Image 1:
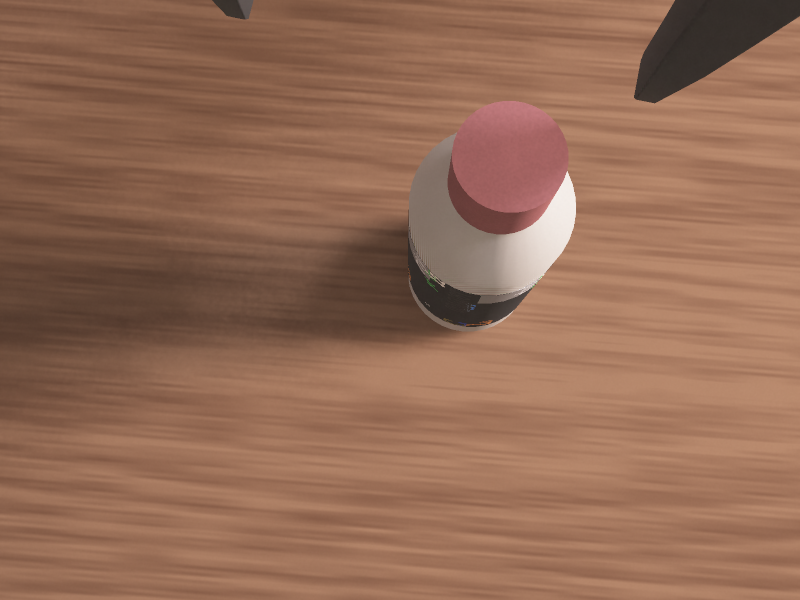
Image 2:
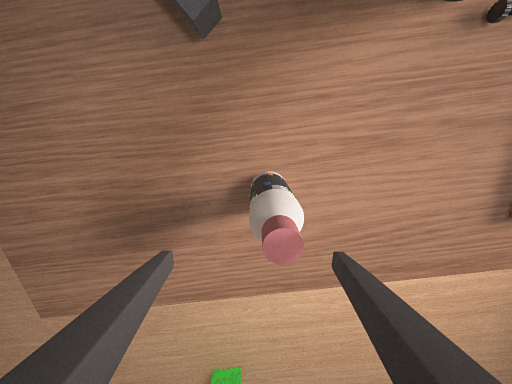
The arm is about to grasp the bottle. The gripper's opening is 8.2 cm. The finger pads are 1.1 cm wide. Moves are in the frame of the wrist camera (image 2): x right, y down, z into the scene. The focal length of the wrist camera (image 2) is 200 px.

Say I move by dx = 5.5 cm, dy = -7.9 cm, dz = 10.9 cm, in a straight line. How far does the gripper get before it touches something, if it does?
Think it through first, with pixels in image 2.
Path of the gripper's tip: (253, 258) to (306, 149)
Height above the table: 17.2 cm to 4.5 cm
Nothing is in the way.
Answer: All the way
